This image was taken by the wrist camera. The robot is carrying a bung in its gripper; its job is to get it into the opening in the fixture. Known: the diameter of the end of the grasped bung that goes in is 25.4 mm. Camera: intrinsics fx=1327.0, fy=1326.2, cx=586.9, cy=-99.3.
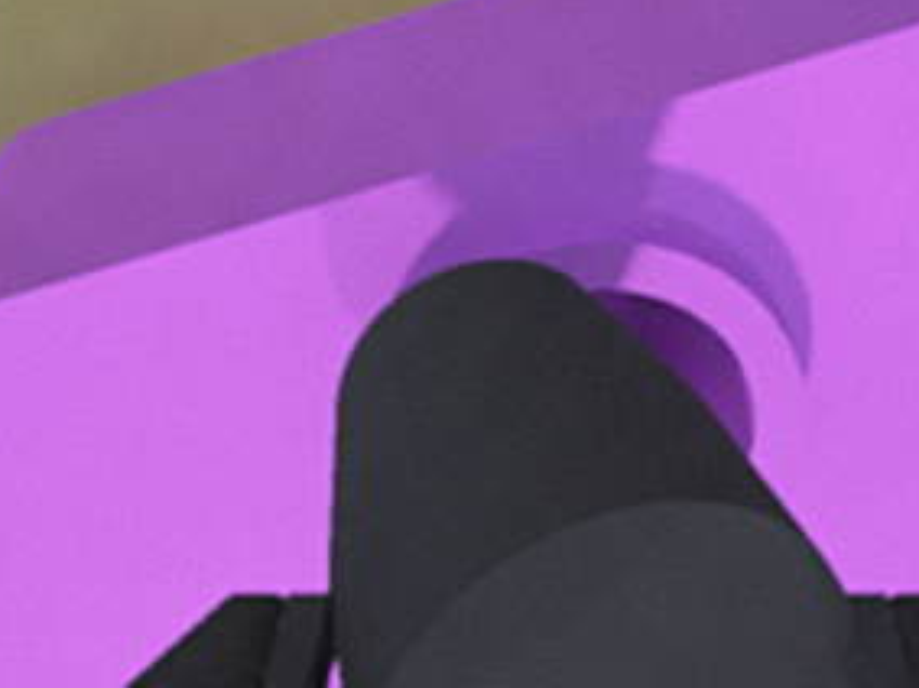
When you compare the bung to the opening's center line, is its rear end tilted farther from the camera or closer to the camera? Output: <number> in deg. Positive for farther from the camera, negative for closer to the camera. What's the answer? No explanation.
+1
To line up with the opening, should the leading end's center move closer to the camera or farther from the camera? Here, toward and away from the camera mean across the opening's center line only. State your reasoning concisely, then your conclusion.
Leading end at (479, 387), opening at (591, 437)
Gap along the axis ≈ 5.4 mm
Pushed straight in, it lands at (477, 342)
Its miss has a component of 111.3 px closer to the camera
Scale that way ≈ 11.29 px/mm
Offset = 111.3 / 11.29 = 9.9 mm
So: Farther
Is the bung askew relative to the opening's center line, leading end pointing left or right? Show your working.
Leading end at (479, 387)
20 mm back along its center line: (564, 594)
If it were straight, that would be at (492, 605)
The difference has a component of 72.3 px right
At about 17.69 px/mm, that's 72.3 / 17.69 = 4.1 mm
Its rear end leans asin(4.1 / 20) = 12° that way, so its leading end points left
So: Left
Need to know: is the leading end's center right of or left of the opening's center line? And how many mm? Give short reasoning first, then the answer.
Leading end at (479, 387), opening at (591, 437)
Gap along the axis ≈ 5.4 mm
Pushed straight in, it lands at (477, 342)
Its miss has a component of 102.2 px left
Scale that way ≈ 13.18 px/mm
Offset = 102.2 / 13.18 = 7.8 mm
So: Left, 7.8 mm
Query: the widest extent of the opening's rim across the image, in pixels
335 px
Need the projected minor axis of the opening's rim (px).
281 px
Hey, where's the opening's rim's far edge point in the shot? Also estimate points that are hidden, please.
(606, 574)
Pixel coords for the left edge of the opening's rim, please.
(424, 464)
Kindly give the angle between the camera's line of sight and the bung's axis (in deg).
38 degrees
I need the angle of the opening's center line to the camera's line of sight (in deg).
38 degrees
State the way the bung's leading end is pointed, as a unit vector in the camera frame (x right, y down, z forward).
[-0.32, -0.26, 0.91]
